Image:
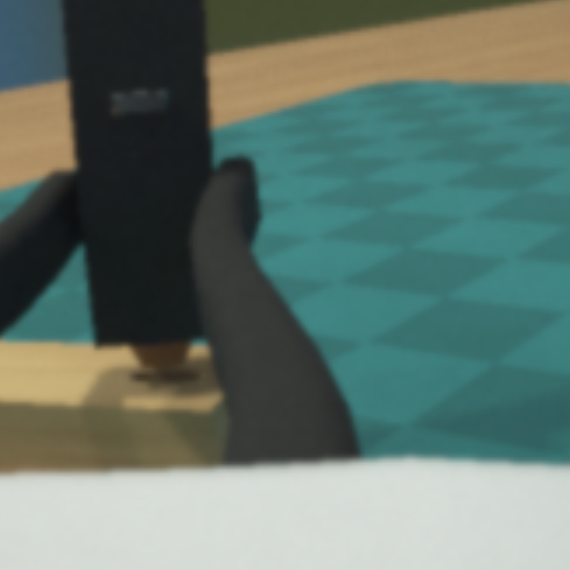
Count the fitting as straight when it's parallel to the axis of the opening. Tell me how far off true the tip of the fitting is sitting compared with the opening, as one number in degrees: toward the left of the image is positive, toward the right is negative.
3°

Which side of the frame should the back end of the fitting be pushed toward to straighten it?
Left

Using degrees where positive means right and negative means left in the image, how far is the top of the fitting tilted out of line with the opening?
3°

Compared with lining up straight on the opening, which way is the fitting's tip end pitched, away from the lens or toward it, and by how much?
Away from the lens, 5°

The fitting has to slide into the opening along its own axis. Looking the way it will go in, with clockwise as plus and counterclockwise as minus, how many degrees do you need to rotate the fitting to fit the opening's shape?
+24°

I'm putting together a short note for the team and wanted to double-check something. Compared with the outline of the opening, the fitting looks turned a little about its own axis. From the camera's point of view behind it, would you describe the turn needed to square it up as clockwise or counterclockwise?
Clockwise

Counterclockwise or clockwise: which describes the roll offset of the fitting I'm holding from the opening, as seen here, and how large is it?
Counterclockwise, 24°.

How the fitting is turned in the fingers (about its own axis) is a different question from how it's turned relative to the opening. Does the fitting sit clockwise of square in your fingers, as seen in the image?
No

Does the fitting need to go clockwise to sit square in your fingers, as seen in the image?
Yes
